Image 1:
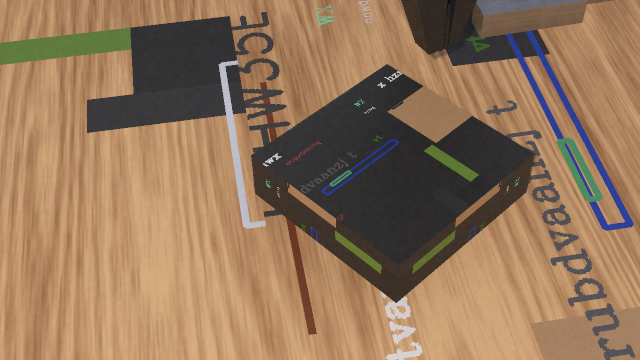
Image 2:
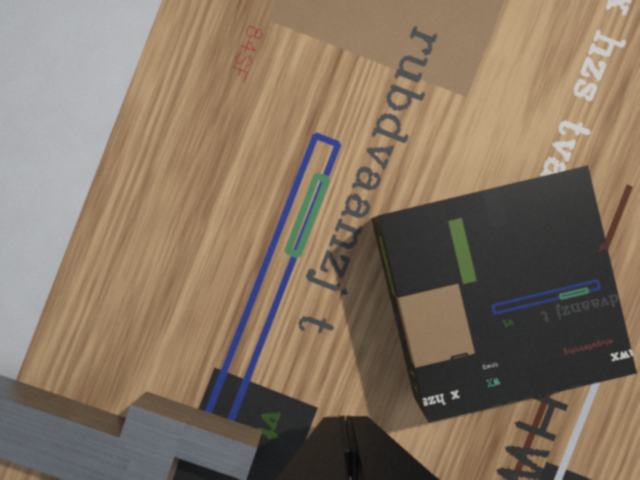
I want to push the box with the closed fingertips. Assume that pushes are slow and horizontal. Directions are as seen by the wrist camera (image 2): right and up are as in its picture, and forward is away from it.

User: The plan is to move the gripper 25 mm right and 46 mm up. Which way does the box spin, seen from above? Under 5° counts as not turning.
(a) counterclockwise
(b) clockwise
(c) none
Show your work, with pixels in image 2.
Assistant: The push goes from (345, 428) to (418, 296).
In image 2, it goes mostly up.
The center of mass is at (494, 290). Projected to the push's height, it's at (501, 292).
The push's line passes left of the center of mass.
Pushing up, left of the center of mass, turns it clockwise.
Answer: b
